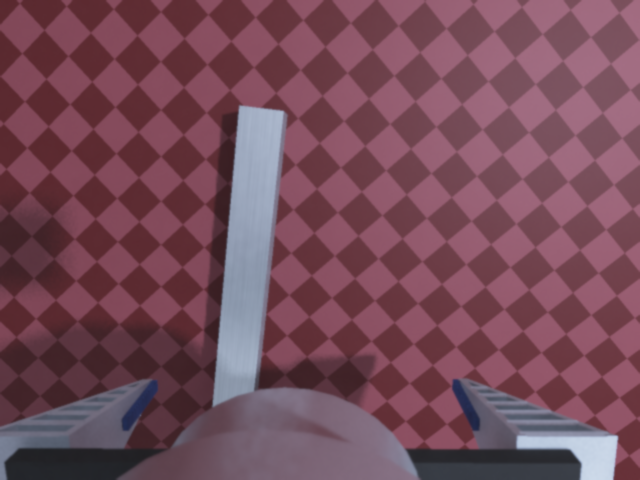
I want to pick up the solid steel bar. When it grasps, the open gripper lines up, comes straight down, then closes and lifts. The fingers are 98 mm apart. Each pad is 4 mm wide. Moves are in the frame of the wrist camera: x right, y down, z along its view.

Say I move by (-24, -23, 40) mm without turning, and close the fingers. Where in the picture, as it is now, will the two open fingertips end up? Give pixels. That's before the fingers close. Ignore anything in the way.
(133, 301) and (367, 299)

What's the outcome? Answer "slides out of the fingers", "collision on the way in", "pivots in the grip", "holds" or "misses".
holds
